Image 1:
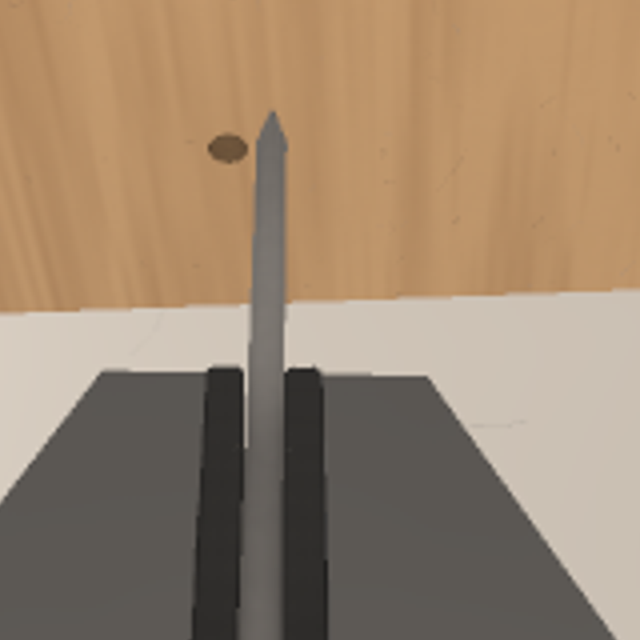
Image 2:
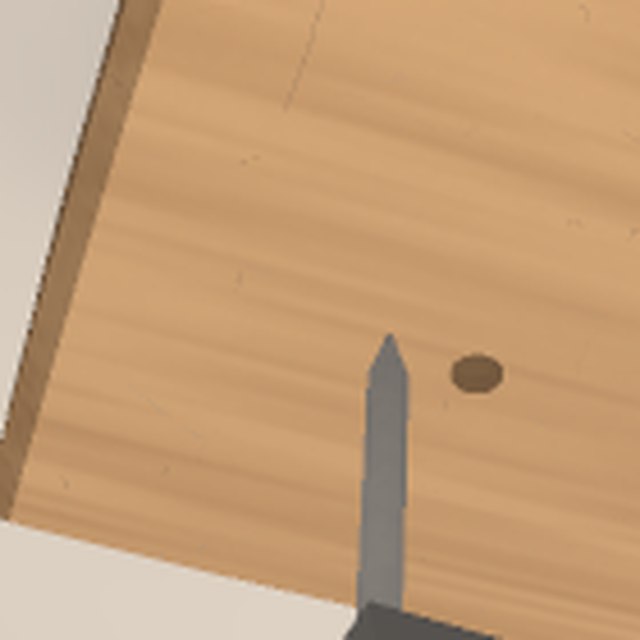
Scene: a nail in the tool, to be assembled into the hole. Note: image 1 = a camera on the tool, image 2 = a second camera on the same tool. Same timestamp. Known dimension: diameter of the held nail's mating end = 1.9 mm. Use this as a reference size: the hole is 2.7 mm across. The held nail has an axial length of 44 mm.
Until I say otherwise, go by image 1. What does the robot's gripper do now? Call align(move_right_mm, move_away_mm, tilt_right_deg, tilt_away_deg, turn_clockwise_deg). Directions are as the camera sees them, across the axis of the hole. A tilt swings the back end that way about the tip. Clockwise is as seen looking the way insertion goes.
align(-2.9, 6.0, 0, 0, 0)
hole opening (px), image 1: (228, 148)
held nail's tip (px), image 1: (272, 111)
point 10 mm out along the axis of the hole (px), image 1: (222, 257)
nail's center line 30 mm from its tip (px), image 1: (262, 535)
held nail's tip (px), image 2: (389, 335)
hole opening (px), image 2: (476, 374)
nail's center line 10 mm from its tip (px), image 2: (383, 490)
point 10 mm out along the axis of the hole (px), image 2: (479, 522)
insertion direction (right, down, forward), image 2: [0.01, -0.64, 0.76]
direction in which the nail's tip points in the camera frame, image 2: [0.01, -0.65, 0.76]
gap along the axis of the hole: 2.8 mm
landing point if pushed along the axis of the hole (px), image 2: (391, 296)
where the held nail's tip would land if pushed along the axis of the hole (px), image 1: (272, 83)
